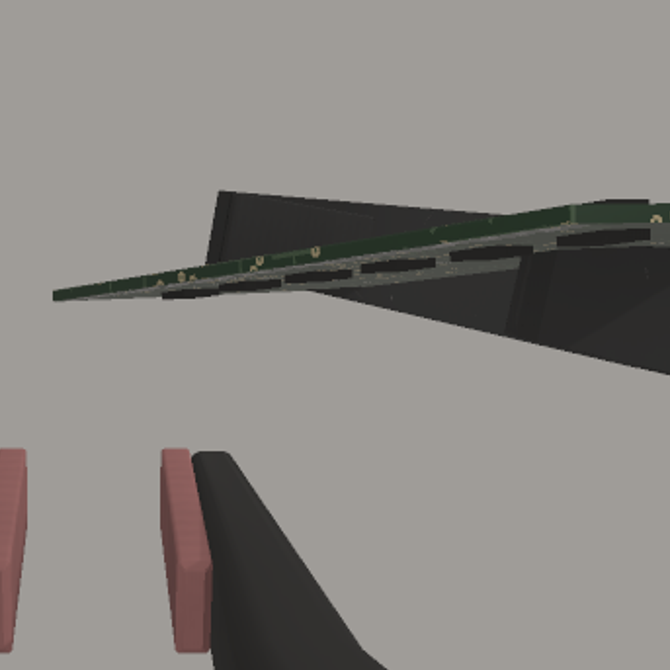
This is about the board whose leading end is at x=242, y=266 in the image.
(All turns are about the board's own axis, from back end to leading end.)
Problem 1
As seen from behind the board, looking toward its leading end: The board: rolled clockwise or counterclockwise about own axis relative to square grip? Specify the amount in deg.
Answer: 12° clockwise
